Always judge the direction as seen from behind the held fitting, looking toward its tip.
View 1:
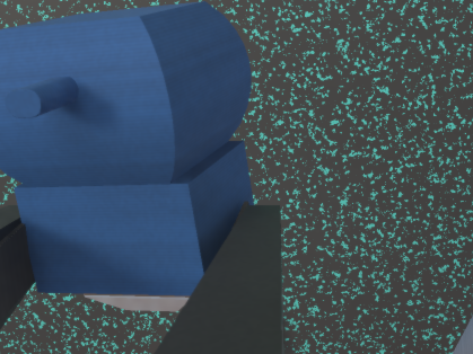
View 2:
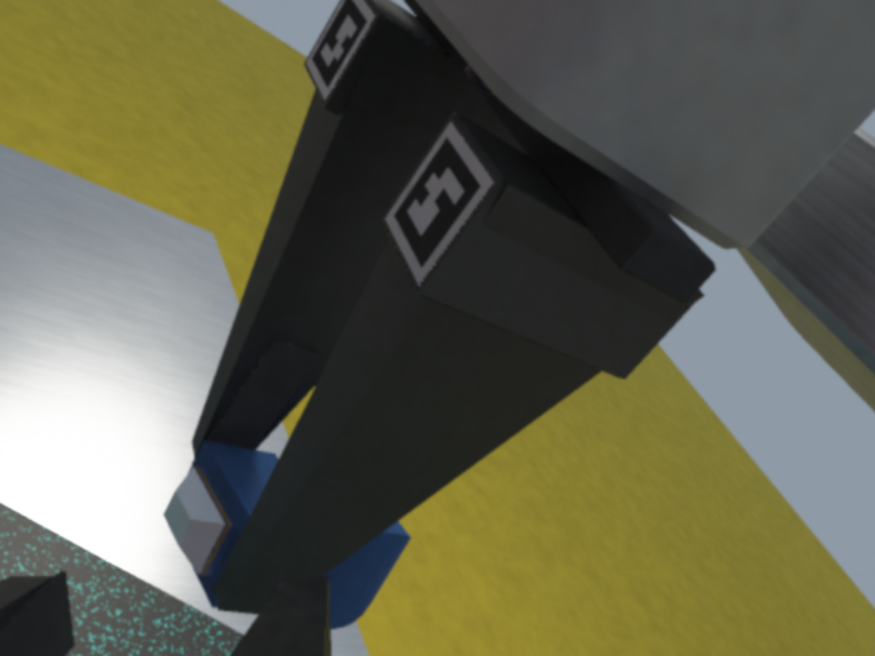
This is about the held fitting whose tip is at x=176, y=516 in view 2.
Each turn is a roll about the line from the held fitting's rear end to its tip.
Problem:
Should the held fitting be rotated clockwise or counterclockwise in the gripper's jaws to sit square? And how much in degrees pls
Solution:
13° counterclockwise
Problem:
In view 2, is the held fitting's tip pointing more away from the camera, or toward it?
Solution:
Toward
